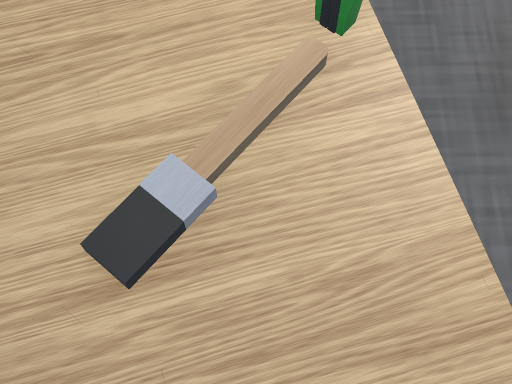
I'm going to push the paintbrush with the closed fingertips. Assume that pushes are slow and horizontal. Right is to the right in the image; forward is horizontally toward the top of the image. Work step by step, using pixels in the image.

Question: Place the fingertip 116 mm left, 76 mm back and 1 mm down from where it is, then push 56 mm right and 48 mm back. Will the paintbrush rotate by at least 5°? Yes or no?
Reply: Center of mass: [204, 164]
Path: [144, 125] to [239, 199]
Looking along the push, its line passes 4 mm right of the center of mass.
The fingertip meets that side 69° from head-on, so it slides along it, and the force ends up right of the center of mass.
That turns it counterclockwise.
Answer: Yes
